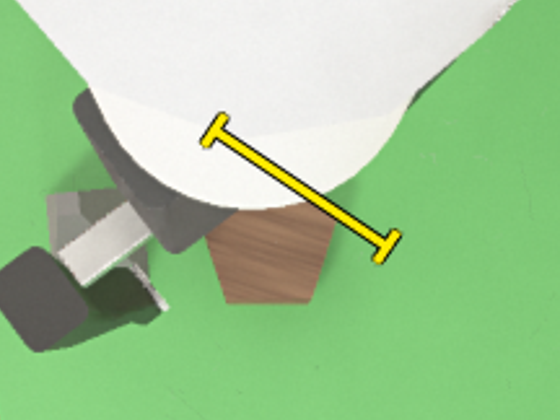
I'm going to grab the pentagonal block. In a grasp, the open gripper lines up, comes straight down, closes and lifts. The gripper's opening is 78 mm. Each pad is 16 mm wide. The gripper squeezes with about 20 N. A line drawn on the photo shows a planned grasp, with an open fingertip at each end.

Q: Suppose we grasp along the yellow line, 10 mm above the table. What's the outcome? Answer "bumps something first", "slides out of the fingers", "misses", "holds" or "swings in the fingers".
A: holds
